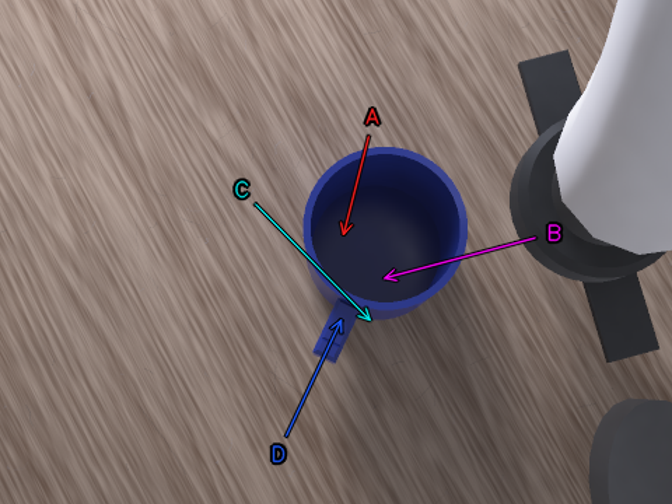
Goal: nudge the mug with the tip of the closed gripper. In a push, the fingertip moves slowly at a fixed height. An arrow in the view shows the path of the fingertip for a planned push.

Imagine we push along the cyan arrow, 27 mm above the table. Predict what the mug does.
It slides, and turns counterclockwise by about 55° (seen from above).
